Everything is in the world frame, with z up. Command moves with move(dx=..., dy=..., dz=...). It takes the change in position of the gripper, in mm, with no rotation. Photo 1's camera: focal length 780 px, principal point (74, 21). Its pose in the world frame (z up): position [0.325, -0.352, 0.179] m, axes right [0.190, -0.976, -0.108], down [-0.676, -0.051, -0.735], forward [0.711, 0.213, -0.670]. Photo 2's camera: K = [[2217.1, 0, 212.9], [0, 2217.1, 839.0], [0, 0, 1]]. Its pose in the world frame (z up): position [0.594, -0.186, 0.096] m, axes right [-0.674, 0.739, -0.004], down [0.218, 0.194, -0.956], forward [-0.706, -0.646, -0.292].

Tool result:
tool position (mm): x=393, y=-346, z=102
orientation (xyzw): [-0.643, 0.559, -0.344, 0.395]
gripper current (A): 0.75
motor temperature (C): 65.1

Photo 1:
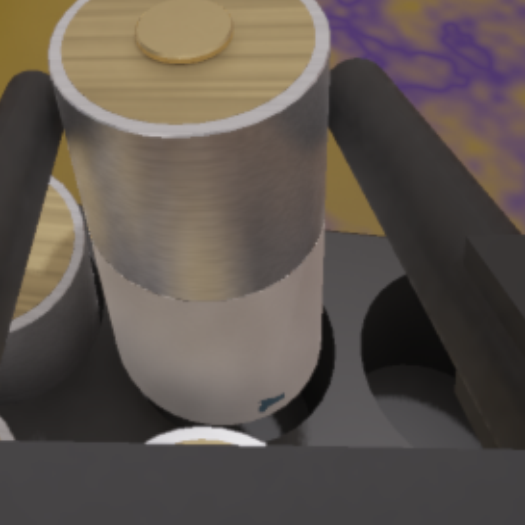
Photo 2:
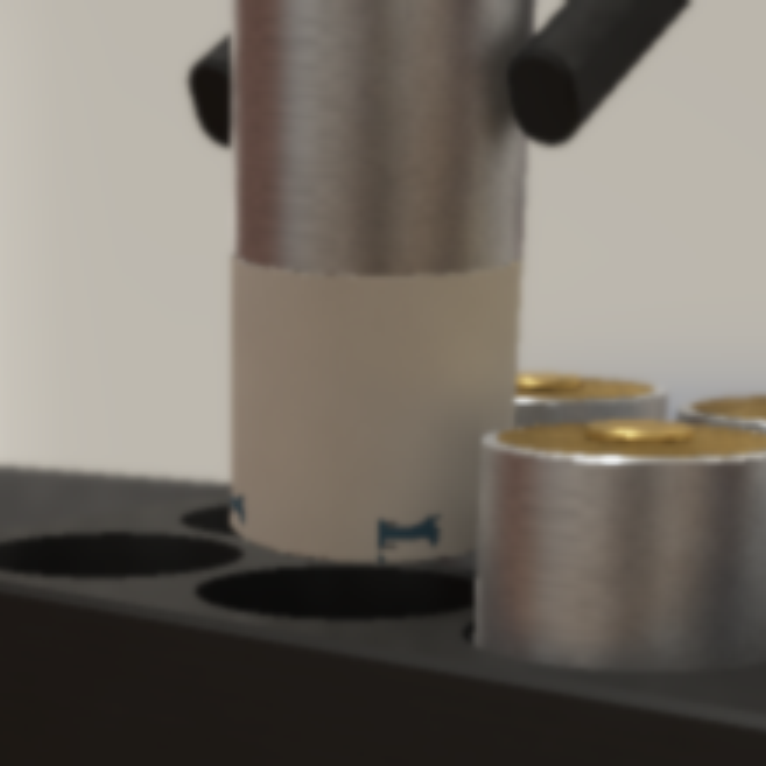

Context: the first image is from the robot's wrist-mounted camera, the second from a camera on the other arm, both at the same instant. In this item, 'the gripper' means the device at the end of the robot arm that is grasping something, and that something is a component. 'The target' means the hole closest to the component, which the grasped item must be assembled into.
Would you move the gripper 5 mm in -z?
move(dx=0, dy=0, dz=-5)

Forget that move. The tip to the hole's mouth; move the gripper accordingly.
move(dx=2, dy=-2, dz=-8)

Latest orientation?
[-0.643, 0.559, -0.344, 0.395]
